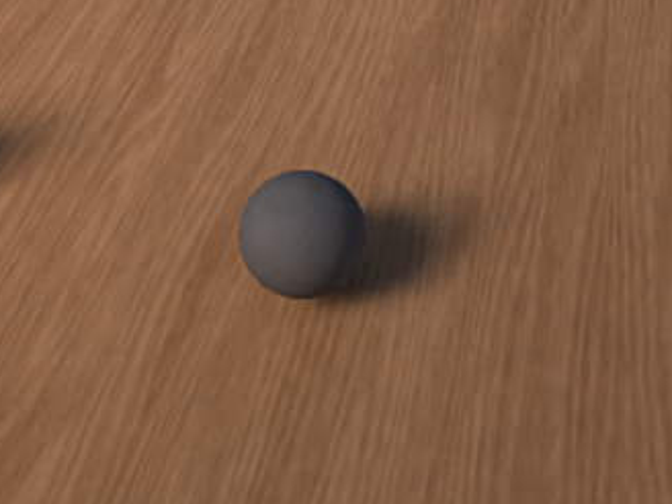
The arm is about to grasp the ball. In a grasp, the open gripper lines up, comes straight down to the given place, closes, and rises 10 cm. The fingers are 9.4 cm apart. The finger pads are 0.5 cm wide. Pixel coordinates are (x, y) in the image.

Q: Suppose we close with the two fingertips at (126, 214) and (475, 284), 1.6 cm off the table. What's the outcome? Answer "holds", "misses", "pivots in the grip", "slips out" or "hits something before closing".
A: holds
